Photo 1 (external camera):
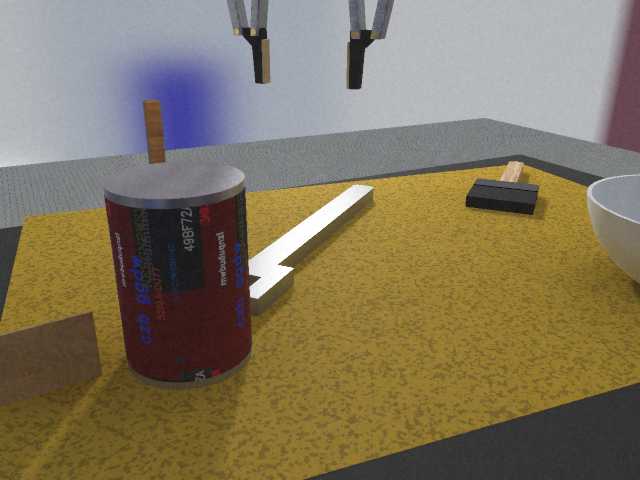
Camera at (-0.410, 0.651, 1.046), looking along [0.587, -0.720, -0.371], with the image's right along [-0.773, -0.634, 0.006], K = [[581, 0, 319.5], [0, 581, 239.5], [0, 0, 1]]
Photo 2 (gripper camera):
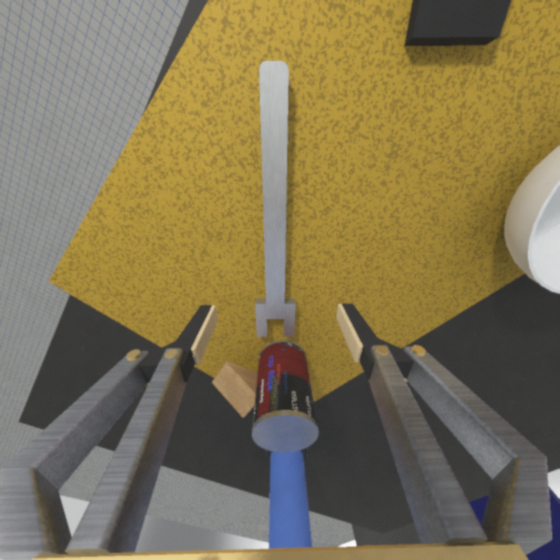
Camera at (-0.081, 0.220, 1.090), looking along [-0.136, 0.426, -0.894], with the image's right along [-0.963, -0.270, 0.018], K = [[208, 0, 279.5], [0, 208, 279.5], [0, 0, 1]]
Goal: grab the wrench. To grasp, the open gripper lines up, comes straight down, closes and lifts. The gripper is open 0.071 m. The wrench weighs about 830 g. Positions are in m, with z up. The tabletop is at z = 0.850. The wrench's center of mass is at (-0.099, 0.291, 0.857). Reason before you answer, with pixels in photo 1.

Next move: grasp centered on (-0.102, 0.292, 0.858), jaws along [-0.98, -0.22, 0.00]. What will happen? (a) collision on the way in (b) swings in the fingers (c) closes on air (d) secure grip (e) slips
Open fingertips: (271, 231) and (342, 245)
Their height above the table: 0.008 m
Way in: clear.
The fingers overlap it by 0.006 m from their tips.
Width at the pads: 0.023 m
Once gripped, the pads press on it head-on.
Weight: about 830 g
Center of mass: (304, 238), 0.002 m horizontally from the middle of where it's gripped
The pads can hold that.
Answer: d
